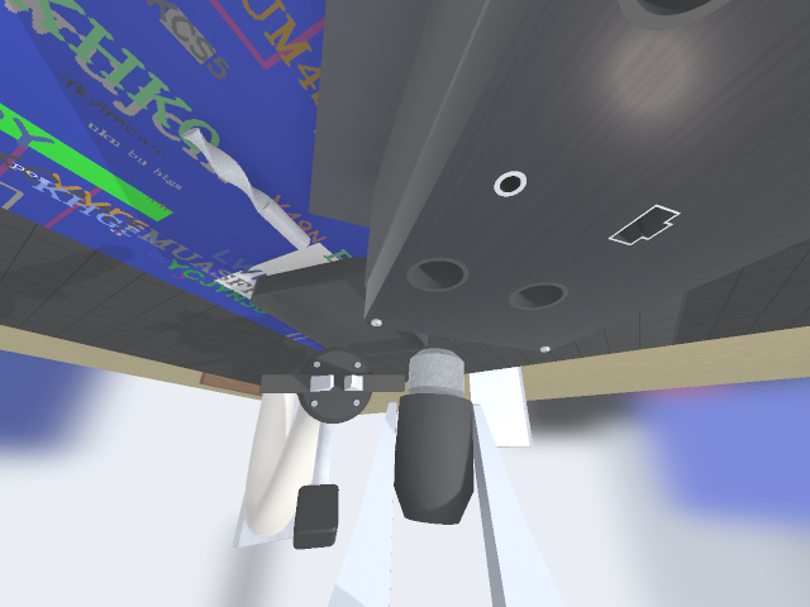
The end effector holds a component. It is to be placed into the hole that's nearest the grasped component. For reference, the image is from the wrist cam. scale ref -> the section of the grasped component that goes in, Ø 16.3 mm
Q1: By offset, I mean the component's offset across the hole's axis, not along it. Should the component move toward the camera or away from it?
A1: toward
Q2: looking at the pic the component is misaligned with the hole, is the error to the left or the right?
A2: to the left
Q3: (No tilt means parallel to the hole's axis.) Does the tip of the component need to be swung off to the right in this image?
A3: No.
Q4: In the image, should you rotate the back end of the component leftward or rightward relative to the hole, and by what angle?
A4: Rightward, 3°
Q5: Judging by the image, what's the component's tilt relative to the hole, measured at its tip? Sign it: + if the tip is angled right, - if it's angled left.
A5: 3°
